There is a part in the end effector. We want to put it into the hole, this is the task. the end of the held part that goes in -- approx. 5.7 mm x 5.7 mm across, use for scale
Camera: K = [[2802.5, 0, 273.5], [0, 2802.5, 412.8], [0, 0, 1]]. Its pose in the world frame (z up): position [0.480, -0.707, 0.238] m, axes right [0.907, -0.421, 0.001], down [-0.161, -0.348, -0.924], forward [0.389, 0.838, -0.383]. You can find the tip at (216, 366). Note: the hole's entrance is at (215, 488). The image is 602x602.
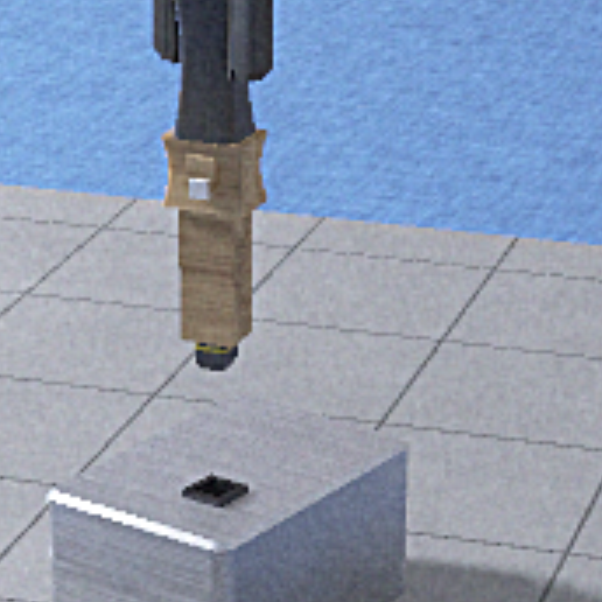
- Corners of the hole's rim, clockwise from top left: (192, 489), (212, 478), (238, 486), (218, 497)
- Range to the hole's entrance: 50.3 cm
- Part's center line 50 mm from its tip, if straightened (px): (214, 94)
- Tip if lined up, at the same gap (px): (214, 377)
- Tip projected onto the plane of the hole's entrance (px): (217, 475)
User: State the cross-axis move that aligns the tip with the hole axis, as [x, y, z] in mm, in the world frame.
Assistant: [-2.6, -4.9, 0.0]
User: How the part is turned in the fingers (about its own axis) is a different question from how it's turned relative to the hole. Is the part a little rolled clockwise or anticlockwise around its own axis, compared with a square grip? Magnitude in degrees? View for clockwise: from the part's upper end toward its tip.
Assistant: Unclear from this view: probably between 18.0° clockwise and 33.0° anticlockwise. I'd look again from closer, or from another side.
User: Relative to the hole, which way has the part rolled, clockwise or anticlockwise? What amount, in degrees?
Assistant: Unclear from this view: probably between 30.0° clockwise and 21.0° anticlockwise. I'd look again from closer, or from another side.
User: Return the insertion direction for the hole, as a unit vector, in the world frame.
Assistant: [0.00, 0.00, -1.00]
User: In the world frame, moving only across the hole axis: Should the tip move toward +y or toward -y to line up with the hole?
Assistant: -y
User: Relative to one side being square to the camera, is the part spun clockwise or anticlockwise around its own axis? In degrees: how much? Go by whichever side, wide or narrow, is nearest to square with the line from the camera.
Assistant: Can't tell exactly from this view: somewhere between 44.0° clockwise and 7.0° anticlockwise. A closer look or another angle would help.
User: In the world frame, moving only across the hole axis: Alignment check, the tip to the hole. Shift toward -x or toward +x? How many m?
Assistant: -x, 0.0026 m
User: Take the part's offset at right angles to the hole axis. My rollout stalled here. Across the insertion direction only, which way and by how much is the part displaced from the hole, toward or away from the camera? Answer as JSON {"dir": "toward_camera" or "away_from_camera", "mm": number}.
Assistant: {"dir": "away_from_camera", "mm": 5.6}
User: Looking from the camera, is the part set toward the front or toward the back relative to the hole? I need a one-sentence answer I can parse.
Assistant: It is set toward the back.
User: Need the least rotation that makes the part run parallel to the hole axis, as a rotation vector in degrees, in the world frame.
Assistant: [0, 0, 0]
